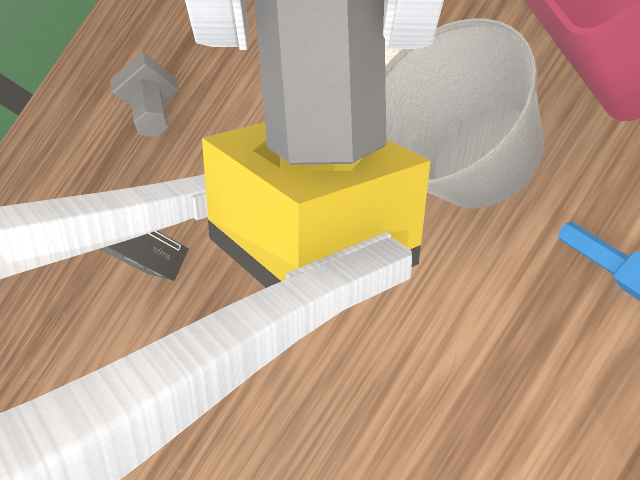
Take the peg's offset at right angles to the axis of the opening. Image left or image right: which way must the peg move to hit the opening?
Image left

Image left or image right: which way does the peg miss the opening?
Image right

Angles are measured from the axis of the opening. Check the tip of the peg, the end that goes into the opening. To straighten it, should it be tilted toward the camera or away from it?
Away from it

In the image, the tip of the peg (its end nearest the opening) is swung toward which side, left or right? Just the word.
right

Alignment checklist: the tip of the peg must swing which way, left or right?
left

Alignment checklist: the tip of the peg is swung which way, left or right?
right

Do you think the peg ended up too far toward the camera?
Yes

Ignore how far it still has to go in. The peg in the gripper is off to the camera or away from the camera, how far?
To the camera, 3.3 mm.
